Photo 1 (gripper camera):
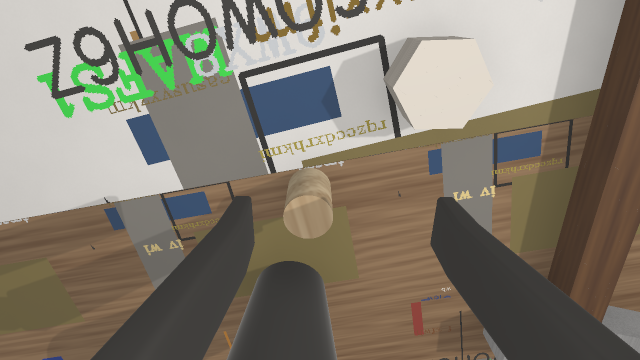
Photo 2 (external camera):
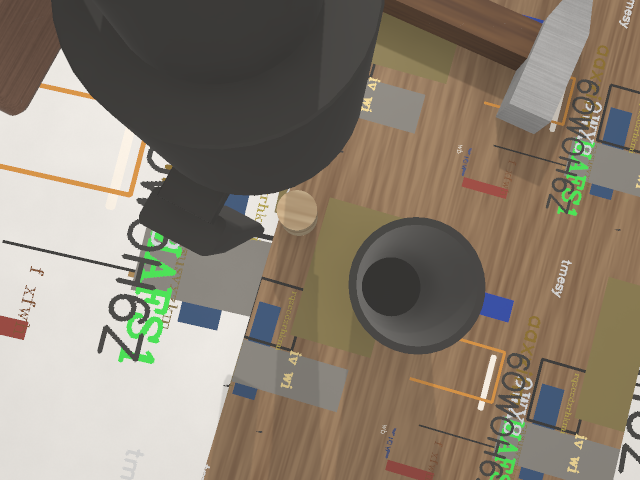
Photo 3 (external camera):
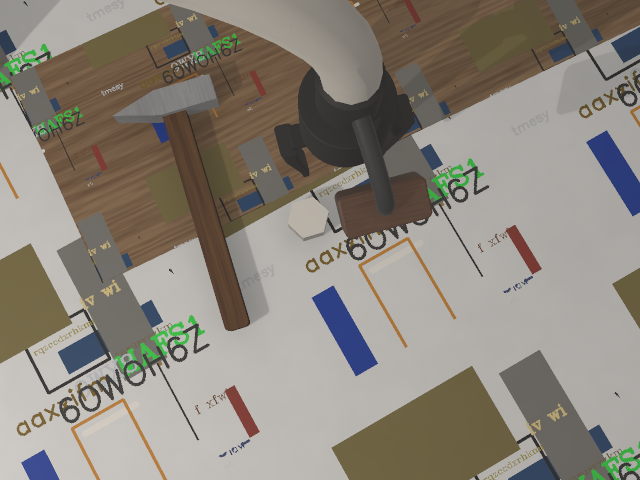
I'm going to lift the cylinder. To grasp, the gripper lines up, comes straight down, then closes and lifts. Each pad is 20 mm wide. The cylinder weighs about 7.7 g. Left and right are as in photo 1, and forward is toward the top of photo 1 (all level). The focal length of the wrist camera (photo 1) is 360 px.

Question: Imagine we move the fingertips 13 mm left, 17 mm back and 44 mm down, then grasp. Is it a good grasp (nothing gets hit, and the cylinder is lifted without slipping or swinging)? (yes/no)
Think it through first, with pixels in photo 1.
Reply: Open fingertips: [242, 204] and [375, 205]
Their height above the table: 20 mm
Way in: clear.
The fingers overlap it by 12 mm from their tips.
Width at the pads: 22 mm
Once gripped, the pads press on it head-on.
Weight: about 7.7 g
Center of mass: [308, 201], 0 mm horizontally from the middle of where it's gripped
The pads can hold that.
Answer: yes

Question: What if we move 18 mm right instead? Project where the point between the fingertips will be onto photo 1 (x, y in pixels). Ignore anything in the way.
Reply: [395, 221]

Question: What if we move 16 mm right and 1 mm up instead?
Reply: [390, 222]
